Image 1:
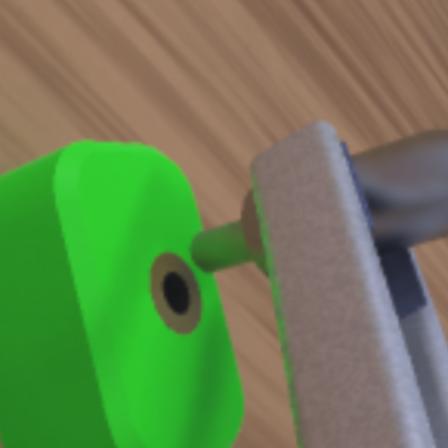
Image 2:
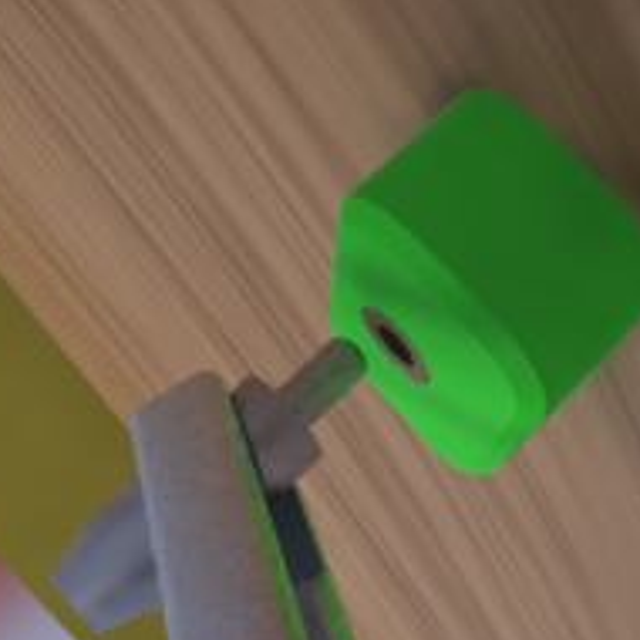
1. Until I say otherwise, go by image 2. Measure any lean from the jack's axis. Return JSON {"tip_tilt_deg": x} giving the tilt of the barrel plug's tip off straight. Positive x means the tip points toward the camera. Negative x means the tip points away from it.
{"tip_tilt_deg": -2}
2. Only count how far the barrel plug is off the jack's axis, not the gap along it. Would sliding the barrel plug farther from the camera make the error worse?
Yes
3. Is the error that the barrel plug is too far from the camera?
Yes
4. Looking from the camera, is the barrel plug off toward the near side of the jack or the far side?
Far side
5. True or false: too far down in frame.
False
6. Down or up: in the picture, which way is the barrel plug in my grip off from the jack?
up
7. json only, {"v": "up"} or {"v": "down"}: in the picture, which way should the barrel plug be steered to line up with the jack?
{"v": "down"}
